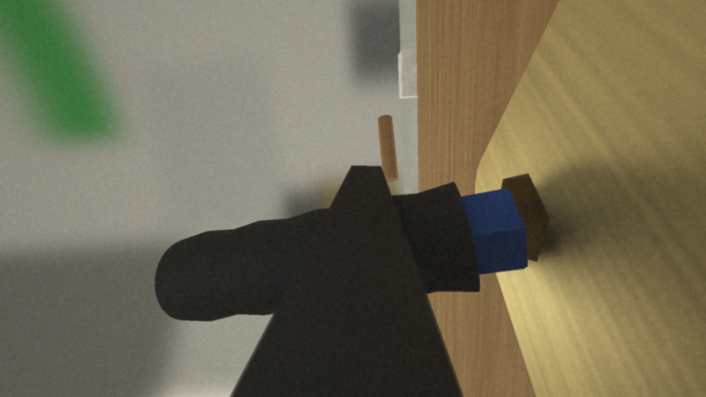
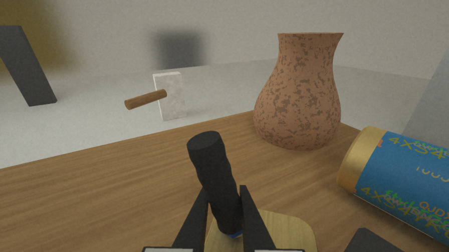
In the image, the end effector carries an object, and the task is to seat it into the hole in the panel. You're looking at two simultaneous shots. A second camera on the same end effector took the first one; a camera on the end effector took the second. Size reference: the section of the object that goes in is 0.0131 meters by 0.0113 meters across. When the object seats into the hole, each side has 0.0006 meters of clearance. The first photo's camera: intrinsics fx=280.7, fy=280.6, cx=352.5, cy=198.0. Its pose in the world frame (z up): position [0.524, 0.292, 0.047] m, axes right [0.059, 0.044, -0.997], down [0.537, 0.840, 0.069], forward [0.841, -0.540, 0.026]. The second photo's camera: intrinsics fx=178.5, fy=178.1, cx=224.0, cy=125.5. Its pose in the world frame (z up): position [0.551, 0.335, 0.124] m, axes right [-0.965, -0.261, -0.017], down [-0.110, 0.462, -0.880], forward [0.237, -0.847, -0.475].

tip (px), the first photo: [511, 227]
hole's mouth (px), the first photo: [518, 216]
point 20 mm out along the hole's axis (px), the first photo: [387, 225]
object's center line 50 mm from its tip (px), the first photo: [228, 271]
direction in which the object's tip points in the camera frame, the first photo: [0.95, -0.19, -0.24]
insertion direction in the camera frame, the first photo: [1.00, -0.07, -0.03]
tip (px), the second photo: [234, 227]
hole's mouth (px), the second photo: [234, 226]
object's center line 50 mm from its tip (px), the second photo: [209, 155]
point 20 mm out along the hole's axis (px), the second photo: [235, 203]
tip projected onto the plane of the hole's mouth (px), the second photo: [234, 229]
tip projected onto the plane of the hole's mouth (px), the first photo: [522, 226]

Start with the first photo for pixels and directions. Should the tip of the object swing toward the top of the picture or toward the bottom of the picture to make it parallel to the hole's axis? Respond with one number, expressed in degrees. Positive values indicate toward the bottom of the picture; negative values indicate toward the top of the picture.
5.8

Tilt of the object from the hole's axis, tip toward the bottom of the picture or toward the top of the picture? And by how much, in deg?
up, 5.8 degrees

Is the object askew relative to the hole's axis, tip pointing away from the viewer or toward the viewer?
toward

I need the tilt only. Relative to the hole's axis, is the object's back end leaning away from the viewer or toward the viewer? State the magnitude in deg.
away, 13.1 degrees

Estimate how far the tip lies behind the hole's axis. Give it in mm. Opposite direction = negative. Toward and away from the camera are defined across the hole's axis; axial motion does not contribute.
-1

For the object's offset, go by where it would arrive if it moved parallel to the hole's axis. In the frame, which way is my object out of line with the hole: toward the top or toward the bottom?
bottom

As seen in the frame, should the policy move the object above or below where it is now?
Above

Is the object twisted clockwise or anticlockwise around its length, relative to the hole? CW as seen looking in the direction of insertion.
anticlockwise
